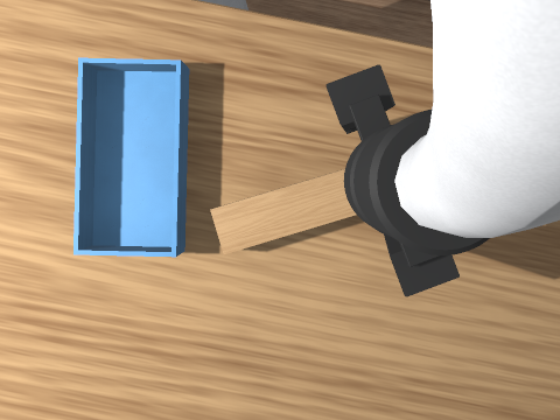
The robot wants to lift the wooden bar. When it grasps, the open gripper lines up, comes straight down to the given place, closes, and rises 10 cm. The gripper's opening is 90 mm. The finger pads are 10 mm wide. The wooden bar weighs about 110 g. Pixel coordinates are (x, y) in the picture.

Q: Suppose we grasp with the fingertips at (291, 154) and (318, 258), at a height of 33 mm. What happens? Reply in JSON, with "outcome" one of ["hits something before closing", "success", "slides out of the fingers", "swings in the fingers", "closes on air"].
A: {"outcome": "closes on air"}
